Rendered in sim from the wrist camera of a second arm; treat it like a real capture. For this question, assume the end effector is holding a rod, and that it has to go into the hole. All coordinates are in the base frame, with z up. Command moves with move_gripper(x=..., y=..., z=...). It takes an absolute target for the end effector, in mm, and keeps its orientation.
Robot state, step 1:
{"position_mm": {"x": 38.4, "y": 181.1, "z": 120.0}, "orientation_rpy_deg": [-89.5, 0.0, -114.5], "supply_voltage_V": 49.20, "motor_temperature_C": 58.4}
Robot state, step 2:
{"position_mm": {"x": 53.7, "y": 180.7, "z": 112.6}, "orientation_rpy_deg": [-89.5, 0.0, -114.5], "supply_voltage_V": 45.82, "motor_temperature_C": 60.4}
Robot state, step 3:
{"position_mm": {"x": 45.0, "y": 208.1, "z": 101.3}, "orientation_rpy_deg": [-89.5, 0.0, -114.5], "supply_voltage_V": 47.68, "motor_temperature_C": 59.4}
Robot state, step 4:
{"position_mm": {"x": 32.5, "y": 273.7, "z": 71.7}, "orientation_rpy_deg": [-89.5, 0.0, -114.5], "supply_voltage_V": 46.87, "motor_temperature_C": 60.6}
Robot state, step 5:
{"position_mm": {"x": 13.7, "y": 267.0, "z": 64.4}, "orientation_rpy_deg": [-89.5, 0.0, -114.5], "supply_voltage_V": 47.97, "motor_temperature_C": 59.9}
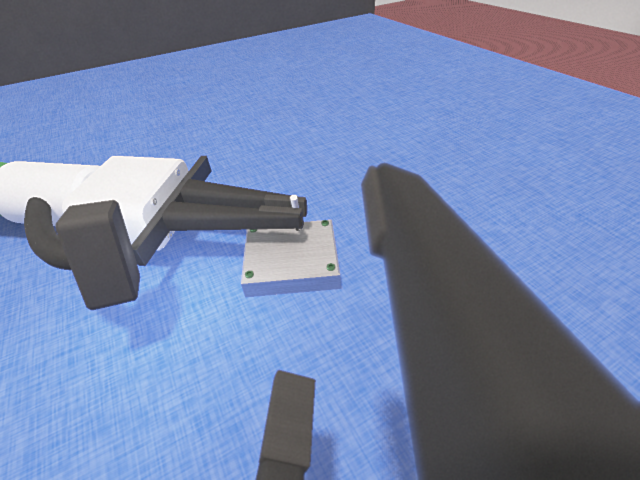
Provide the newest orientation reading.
[-89.5, 0.0, -114.5]

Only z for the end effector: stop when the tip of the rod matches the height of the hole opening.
move_gripper(x=13.7, y=267.0, z=64.0)
